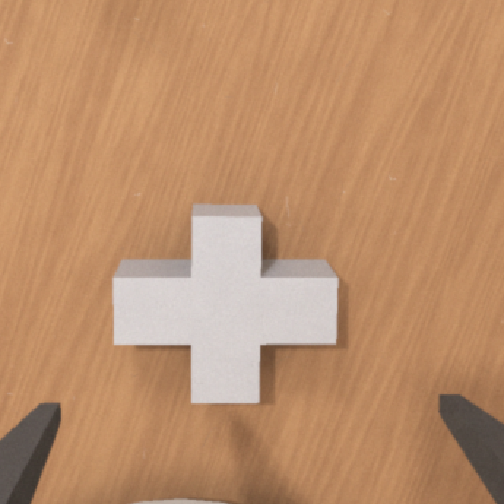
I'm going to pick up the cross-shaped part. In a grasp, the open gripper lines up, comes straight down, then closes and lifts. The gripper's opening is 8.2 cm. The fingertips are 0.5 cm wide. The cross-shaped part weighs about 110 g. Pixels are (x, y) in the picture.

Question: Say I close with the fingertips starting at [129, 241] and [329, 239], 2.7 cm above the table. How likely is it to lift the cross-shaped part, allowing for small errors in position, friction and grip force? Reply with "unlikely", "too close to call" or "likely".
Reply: likely
